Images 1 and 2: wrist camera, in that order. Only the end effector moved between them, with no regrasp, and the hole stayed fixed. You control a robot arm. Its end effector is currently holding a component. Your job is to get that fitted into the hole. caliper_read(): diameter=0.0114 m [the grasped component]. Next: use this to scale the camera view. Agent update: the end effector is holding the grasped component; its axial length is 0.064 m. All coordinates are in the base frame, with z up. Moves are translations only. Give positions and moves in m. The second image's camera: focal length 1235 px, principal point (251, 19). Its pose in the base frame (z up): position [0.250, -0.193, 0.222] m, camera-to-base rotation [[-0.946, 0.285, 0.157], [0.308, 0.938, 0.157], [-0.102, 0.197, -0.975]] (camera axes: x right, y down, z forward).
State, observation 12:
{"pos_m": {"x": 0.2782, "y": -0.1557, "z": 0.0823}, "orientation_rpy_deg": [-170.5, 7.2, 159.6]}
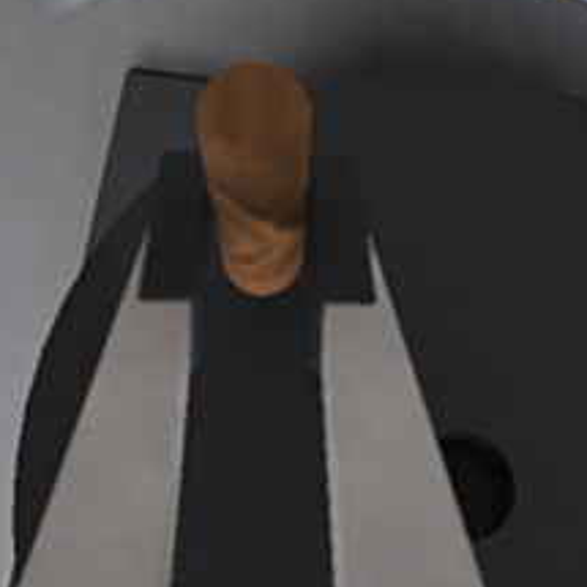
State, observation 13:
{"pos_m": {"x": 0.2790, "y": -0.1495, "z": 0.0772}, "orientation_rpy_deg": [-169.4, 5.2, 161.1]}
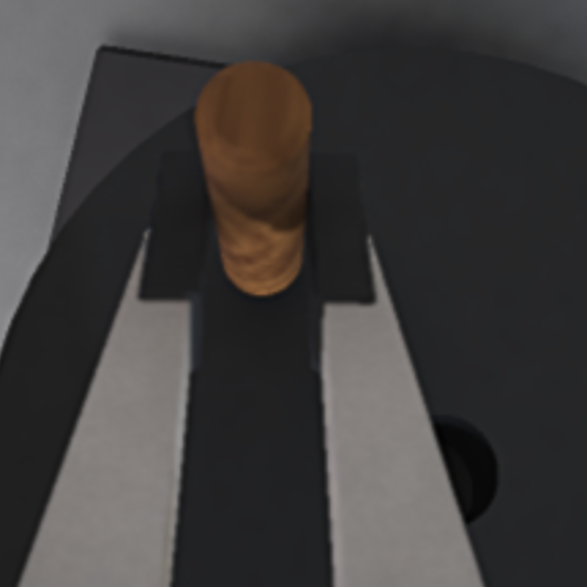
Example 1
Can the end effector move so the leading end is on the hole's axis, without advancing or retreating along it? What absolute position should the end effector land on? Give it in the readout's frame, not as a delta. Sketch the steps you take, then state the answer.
Now at {"x": 0.2790, "y": -0.1495, "z": 0.0772}
Move by {"x": -0.0183, "y": 0.0296, "z": 0.0149}
x: 0.2790 - 0.0183 = 0.2607
y: -0.1495 + 0.0296 = -0.1199
z: 0.0772 + 0.0149 = 0.0921
So: {"x": 0.2607, "y": -0.1199, "z": 0.0921}

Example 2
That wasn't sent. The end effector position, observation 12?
{"x": 0.2782, "y": -0.1557, "z": 0.0823}
